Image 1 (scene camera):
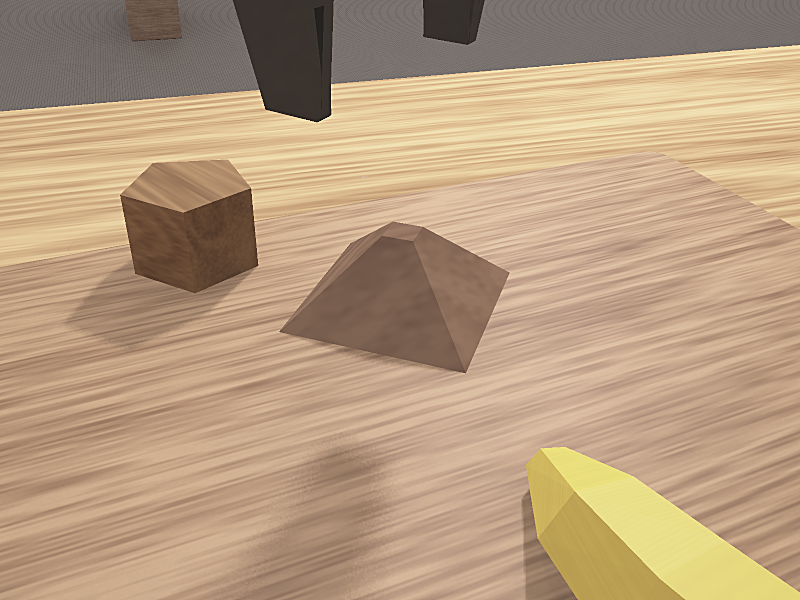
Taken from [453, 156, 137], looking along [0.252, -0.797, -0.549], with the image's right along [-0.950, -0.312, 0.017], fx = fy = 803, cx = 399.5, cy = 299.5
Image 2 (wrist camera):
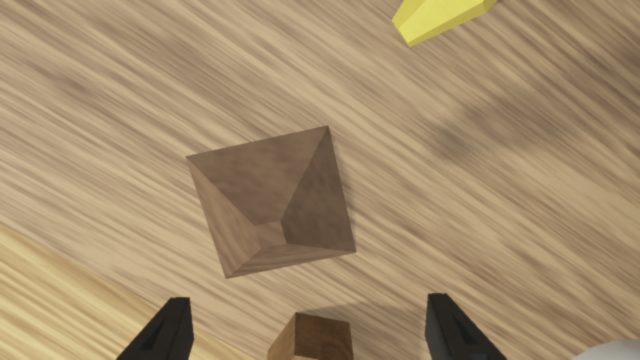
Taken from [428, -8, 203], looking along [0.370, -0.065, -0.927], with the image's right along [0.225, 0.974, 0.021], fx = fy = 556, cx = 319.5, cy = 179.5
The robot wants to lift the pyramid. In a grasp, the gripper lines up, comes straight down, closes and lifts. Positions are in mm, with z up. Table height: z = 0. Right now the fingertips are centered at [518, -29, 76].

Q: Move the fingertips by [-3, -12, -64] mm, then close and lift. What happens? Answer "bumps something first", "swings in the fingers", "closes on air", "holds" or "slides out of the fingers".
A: slides out of the fingers

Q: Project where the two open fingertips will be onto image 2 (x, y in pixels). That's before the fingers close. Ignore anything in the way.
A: [191, 215] and [359, 213]

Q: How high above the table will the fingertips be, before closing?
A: 11 mm

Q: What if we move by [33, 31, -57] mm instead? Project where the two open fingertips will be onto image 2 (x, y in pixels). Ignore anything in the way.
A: [324, 281] and [489, 279]

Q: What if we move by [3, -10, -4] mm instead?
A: [163, 326] and [389, 322]
